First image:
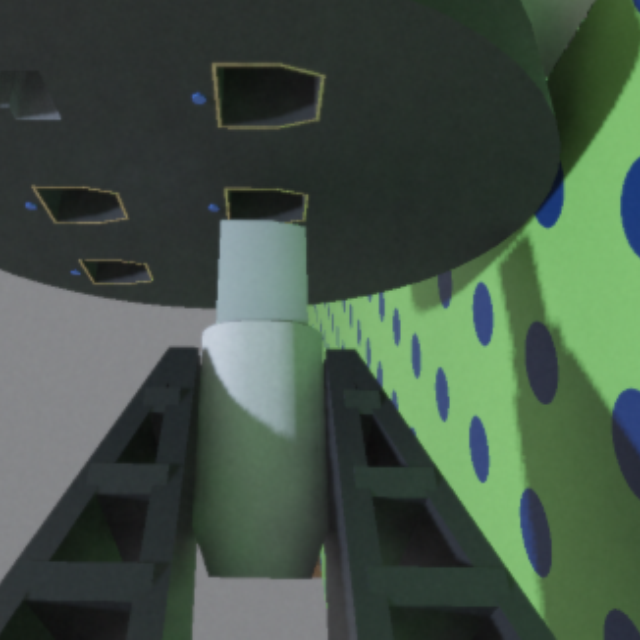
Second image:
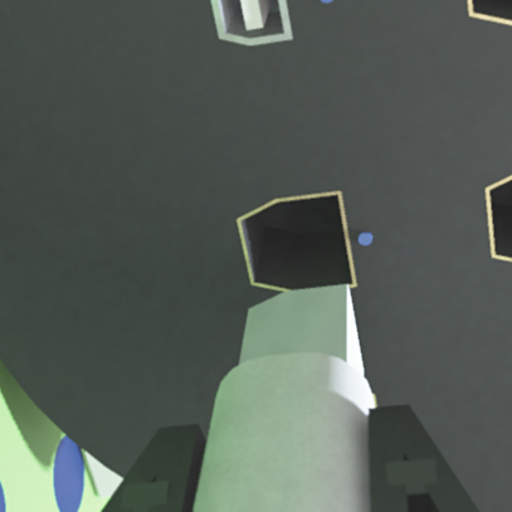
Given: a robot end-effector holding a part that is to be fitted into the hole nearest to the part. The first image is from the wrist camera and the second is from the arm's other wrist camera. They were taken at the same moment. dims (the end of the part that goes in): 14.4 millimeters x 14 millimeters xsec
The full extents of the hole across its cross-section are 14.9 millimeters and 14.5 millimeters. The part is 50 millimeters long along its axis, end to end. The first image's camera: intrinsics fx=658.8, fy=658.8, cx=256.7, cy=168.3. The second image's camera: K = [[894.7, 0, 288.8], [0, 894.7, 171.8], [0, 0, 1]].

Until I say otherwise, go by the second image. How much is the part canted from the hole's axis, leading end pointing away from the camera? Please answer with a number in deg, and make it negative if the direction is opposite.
-1
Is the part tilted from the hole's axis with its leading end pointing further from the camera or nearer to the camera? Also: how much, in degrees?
1° nearer
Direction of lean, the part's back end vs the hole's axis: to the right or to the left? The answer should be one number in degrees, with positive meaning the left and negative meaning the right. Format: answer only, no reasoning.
0
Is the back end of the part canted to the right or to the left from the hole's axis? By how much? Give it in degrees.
0°
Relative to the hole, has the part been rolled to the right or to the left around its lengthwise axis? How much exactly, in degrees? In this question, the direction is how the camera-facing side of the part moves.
0°
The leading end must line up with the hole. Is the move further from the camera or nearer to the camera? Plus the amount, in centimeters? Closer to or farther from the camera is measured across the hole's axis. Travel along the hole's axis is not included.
0.77 cm nearer
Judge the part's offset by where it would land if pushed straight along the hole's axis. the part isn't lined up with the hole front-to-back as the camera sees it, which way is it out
back, away from the camera
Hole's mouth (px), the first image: [266, 207]
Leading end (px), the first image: [263, 238]
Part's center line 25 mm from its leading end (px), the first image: [262, 385]
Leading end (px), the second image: [305, 332]
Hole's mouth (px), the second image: [296, 246]
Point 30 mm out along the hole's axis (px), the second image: [280, 375]
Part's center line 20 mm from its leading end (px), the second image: [297, 434]
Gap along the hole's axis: 1.00 cm
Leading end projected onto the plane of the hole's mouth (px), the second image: [308, 293]
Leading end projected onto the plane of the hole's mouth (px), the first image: [263, 187]
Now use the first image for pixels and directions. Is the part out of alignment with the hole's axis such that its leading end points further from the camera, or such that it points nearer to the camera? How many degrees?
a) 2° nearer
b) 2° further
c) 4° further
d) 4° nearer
b
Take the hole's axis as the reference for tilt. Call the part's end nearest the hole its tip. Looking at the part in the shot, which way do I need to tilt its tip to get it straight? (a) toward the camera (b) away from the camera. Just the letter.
a
